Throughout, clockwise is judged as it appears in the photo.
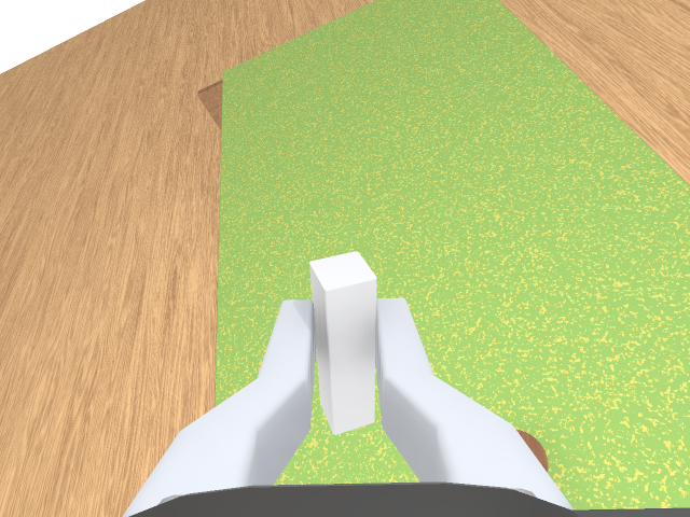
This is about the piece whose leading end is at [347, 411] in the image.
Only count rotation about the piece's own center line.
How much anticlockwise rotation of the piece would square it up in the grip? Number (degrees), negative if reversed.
-20

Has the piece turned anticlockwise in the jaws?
Yes
